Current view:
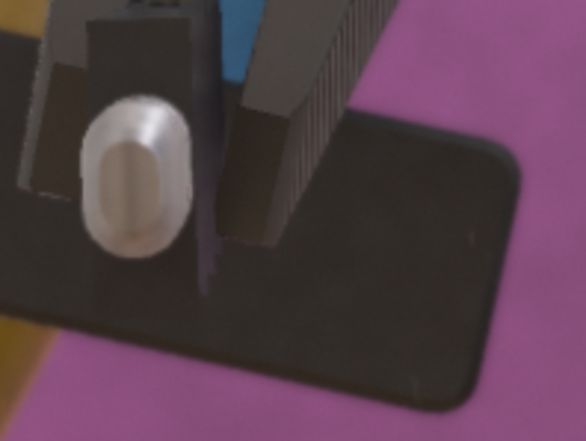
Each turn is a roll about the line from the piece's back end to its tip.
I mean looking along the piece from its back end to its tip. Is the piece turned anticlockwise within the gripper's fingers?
No
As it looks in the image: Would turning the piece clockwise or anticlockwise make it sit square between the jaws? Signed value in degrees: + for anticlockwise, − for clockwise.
-15
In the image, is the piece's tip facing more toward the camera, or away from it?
Toward
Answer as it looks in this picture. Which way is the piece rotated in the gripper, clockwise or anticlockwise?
Anticlockwise
